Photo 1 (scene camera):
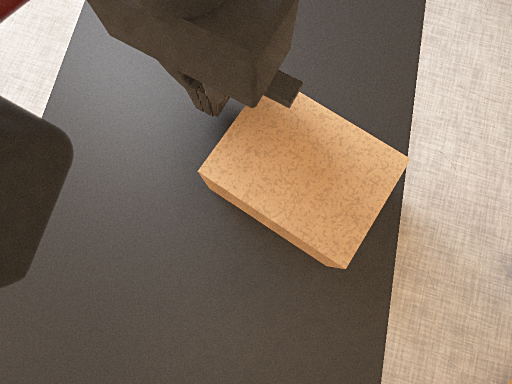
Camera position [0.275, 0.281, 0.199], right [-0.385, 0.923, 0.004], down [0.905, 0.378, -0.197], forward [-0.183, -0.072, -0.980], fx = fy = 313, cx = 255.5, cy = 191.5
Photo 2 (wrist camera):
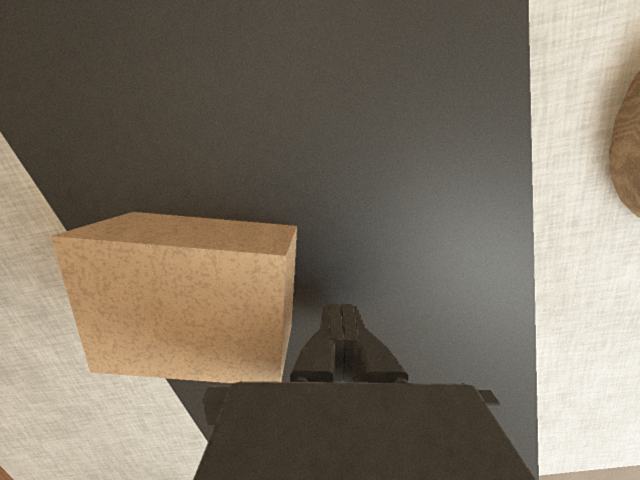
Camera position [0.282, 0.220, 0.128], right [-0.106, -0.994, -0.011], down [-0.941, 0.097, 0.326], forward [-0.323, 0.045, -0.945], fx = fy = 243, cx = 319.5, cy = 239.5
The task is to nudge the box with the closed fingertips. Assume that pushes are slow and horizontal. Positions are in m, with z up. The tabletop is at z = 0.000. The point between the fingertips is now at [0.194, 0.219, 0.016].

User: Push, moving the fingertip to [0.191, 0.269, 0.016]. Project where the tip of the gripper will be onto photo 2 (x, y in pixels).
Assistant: [253, 334]

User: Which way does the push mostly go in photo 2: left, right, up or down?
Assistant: left

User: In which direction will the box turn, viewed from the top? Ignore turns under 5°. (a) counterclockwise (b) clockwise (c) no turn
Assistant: b

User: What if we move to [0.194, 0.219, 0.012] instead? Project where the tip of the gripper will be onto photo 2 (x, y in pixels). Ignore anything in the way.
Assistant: [339, 318]

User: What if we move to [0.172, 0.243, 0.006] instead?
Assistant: [303, 345]
